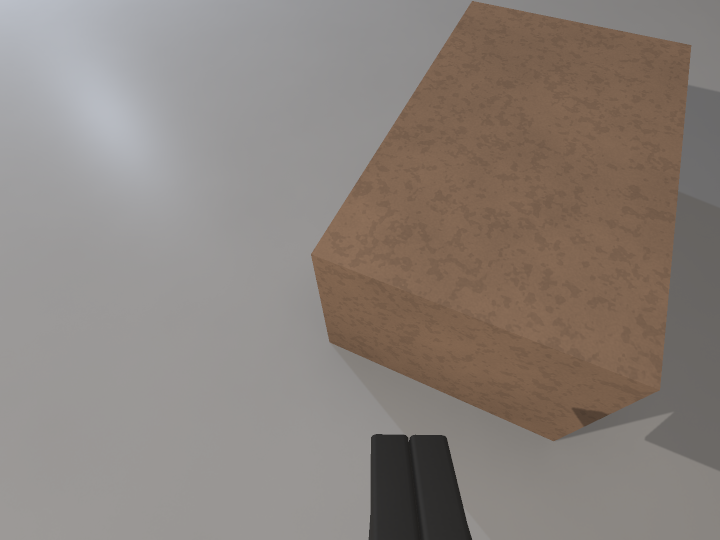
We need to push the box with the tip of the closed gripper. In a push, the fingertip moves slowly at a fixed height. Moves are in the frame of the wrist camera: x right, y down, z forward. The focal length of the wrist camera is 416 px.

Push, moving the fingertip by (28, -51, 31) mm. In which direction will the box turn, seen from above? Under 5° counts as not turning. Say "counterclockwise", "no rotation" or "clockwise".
no rotation

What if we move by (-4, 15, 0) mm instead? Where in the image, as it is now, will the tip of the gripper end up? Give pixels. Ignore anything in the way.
(393, 524)

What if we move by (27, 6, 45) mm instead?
(467, 424)

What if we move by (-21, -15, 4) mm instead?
(329, 405)

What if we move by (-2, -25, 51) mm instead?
(387, 339)

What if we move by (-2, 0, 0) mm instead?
(398, 466)
